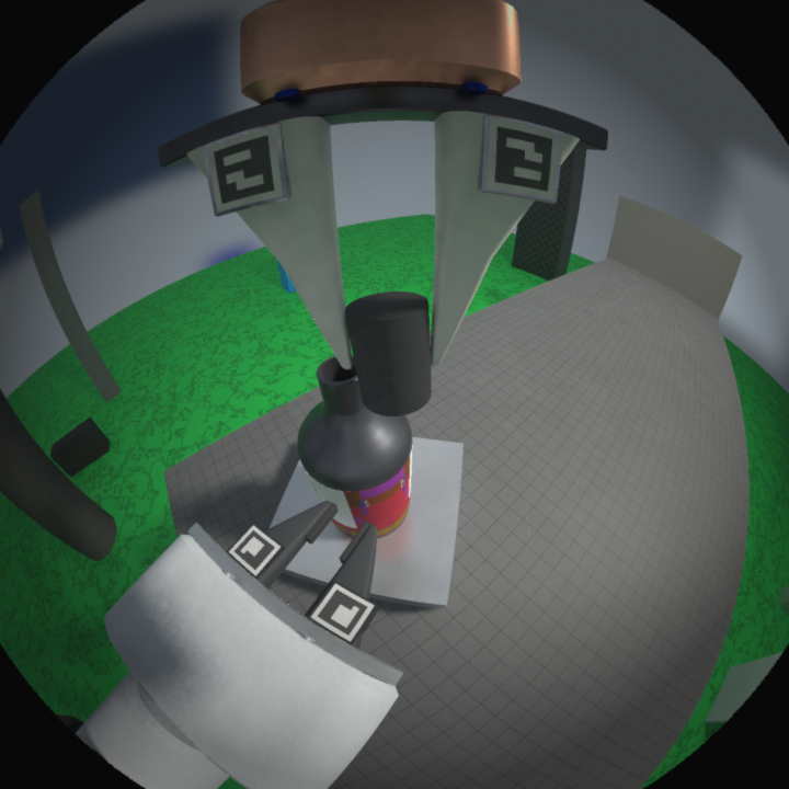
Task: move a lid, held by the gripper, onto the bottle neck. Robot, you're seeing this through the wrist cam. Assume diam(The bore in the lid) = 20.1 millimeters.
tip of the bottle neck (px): [340, 368]
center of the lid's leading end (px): [396, 393]
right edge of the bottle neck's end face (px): [365, 365]
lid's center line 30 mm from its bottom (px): [386, 304]
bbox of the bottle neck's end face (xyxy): [316, 353, 365, 385]
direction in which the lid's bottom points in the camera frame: [0.09, 0.79, 0.60]
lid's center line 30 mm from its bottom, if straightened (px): [394, 309]
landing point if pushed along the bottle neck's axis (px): [396, 401]
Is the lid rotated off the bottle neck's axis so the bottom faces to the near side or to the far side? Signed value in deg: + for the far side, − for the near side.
-6.7
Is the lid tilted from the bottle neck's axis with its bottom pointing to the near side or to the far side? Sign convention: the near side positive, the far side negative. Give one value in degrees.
6.7
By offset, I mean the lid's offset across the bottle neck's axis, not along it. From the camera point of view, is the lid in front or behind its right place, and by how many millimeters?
In front, 21.0 mm
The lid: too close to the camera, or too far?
Too close
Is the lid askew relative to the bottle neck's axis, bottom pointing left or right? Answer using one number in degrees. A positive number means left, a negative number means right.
-2.9
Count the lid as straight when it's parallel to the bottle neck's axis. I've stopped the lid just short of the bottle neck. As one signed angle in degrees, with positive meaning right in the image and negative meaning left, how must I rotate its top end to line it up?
2.9°
